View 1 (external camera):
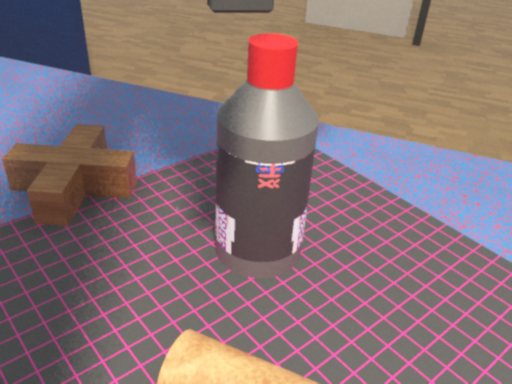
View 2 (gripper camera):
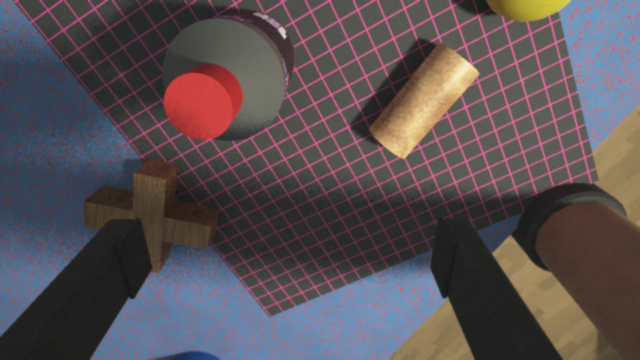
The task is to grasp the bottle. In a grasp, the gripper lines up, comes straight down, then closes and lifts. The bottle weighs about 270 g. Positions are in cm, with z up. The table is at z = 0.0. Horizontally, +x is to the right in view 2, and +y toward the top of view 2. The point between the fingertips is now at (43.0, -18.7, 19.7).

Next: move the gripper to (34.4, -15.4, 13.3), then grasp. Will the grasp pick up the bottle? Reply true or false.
false

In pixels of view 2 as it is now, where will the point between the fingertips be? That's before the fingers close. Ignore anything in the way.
(112, 104)

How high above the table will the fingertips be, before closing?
13.3 cm
